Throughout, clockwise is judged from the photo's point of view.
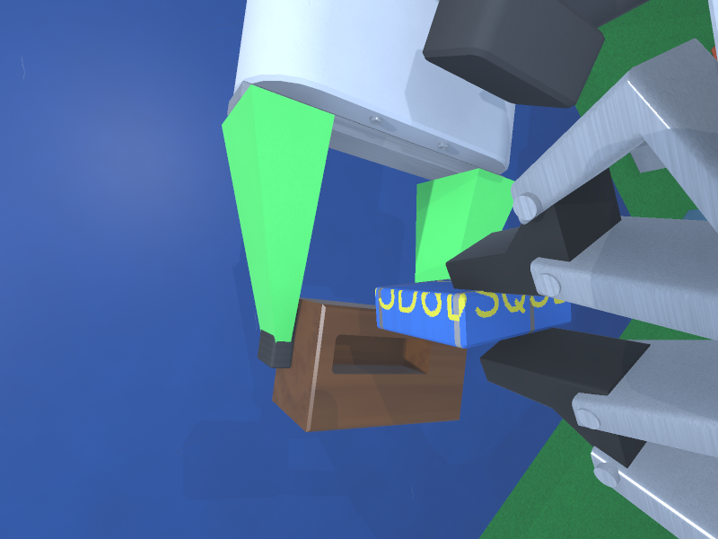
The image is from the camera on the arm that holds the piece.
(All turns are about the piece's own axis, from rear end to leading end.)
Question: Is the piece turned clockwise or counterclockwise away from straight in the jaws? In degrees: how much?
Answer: Clockwise, 22°

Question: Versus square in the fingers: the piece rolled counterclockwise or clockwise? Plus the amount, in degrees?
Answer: Clockwise, 22°
